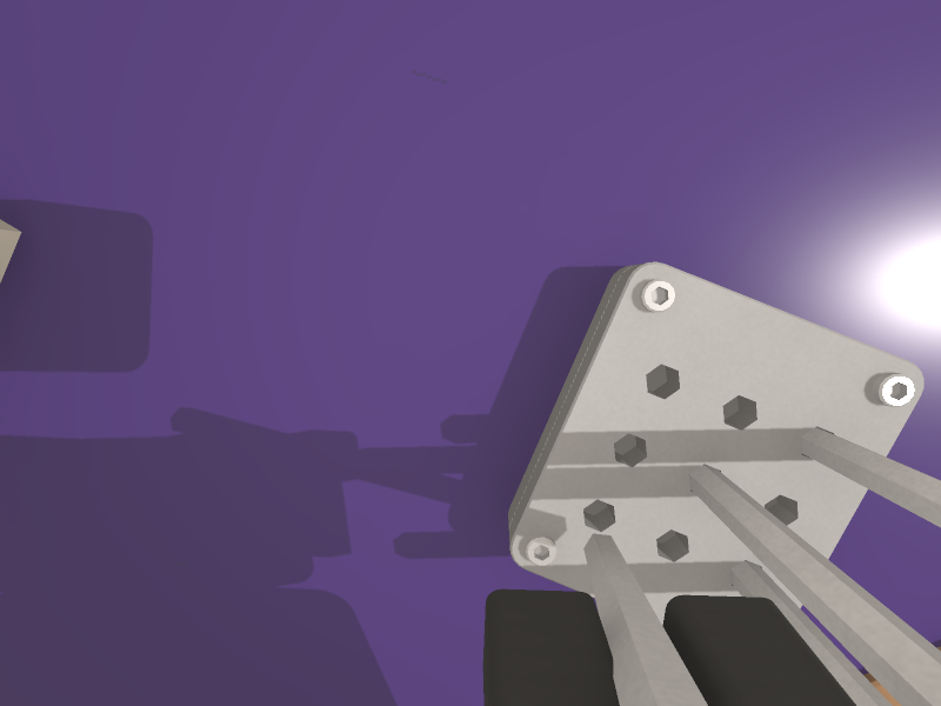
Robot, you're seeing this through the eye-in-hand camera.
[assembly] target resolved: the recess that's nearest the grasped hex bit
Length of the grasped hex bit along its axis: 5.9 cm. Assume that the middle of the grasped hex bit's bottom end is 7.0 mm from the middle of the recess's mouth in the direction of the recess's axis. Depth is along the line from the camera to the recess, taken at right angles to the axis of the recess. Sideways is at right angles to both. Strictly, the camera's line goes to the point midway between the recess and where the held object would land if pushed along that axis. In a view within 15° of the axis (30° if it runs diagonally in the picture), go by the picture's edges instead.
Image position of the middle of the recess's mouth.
(599, 515)
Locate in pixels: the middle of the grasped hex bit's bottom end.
(601, 549)
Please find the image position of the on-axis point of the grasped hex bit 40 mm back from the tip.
(639, 645)
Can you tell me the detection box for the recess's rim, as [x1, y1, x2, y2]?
[583, 500, 615, 531]
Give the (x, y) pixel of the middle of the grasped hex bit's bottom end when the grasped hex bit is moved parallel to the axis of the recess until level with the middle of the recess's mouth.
(593, 529)
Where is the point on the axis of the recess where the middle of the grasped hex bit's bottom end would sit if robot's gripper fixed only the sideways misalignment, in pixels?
(608, 535)
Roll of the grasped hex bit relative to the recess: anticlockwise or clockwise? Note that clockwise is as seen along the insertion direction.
Anticlockwise
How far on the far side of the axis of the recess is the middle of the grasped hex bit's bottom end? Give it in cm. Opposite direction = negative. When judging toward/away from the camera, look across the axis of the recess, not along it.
0.20
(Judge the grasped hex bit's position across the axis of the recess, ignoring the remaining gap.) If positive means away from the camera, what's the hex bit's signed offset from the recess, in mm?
+2.0 mm
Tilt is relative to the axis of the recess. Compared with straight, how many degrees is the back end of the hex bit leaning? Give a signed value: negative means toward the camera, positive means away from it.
-20°
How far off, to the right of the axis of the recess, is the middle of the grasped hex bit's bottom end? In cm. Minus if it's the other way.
-0.20
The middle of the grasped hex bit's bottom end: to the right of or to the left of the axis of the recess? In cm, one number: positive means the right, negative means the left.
-0.20
